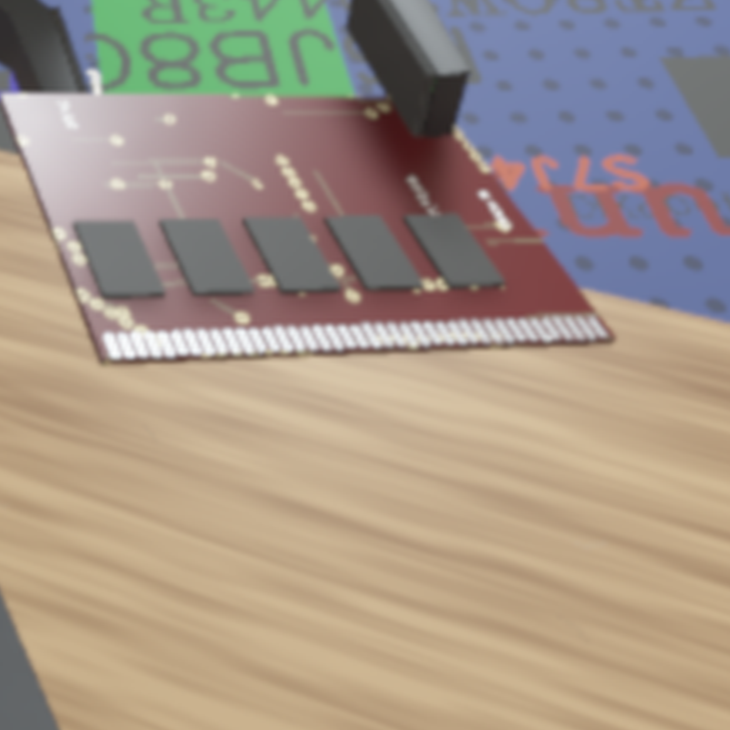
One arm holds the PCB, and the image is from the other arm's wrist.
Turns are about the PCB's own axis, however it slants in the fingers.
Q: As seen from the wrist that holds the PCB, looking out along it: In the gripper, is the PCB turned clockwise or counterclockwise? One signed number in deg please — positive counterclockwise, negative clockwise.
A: 15
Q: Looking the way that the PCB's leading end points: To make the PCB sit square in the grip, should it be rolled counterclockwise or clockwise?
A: clockwise
